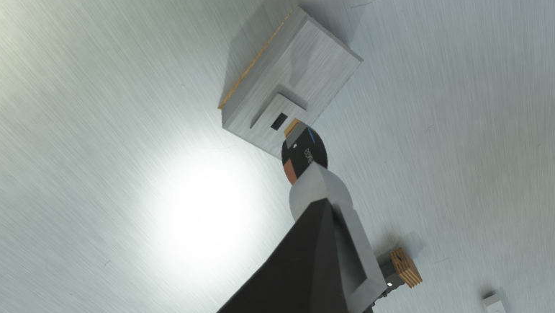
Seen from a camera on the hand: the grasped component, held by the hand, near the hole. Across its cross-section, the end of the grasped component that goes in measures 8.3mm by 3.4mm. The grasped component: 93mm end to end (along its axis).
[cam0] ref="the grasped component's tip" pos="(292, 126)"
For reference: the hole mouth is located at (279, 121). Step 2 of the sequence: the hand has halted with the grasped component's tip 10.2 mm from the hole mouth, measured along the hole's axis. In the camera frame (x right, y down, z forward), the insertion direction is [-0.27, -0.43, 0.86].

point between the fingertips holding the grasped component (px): (333, 222)
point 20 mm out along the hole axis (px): (286, 141)
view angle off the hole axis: 26.1 degrees
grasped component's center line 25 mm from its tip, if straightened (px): (304, 153)
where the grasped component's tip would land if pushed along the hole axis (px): (288, 116)
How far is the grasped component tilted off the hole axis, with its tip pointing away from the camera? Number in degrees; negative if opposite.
-0.5
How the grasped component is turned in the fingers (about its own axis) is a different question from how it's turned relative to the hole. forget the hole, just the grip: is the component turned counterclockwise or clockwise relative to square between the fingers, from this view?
counterclockwise
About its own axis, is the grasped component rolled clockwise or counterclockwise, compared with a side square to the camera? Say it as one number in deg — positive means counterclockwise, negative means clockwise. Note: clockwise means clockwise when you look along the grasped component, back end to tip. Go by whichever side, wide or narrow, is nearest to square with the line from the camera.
33.6
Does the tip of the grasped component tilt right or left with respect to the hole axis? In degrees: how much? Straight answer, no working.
1.1 degrees right
